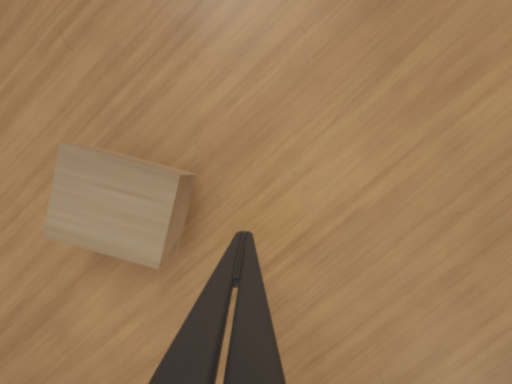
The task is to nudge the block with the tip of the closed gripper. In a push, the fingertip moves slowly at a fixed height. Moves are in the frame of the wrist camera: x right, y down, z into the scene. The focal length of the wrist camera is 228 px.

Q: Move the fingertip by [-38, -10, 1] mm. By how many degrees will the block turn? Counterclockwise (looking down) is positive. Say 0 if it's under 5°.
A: 0

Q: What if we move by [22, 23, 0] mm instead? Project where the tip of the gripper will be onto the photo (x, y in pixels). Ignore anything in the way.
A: [289, 283]

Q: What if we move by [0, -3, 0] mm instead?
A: [244, 228]

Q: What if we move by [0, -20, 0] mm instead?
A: [244, 193]

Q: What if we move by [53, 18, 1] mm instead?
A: [354, 271]
